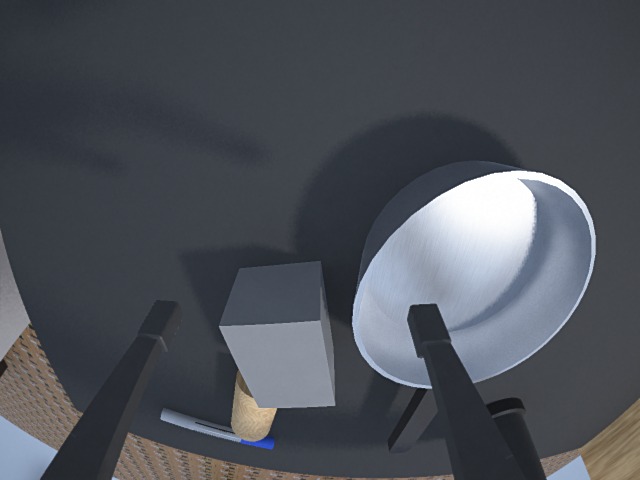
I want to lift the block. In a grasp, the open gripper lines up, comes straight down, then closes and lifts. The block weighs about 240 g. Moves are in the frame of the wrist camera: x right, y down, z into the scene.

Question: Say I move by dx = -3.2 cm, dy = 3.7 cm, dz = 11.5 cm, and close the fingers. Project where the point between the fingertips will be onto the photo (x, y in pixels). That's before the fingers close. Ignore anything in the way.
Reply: (261, 326)

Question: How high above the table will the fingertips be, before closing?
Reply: 1.5 cm

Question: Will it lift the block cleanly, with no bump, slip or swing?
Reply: No

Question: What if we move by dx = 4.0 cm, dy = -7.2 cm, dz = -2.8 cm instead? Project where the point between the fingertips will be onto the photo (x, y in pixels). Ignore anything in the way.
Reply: (431, 61)

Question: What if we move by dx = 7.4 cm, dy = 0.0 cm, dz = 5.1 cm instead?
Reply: (446, 287)

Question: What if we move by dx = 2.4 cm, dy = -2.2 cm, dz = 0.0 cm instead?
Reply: (364, 246)

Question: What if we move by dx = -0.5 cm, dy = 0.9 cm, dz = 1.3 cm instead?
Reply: (280, 328)

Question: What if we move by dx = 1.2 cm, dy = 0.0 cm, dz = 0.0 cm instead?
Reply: (328, 314)

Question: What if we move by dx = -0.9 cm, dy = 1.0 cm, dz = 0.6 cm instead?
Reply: (266, 337)

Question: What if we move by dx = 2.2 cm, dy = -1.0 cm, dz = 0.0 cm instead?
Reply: (360, 283)
